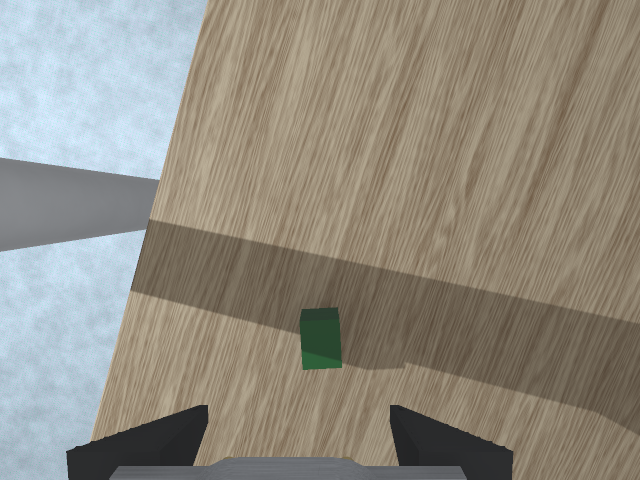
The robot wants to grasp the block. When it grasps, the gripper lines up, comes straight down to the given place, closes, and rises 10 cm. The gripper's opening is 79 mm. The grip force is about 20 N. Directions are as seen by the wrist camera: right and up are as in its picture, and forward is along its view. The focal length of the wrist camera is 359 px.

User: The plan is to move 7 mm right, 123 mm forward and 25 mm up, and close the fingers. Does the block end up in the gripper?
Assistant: Yes.

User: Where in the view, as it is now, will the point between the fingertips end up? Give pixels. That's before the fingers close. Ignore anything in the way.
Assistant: (317, 305)

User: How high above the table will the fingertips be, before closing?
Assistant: 9 mm
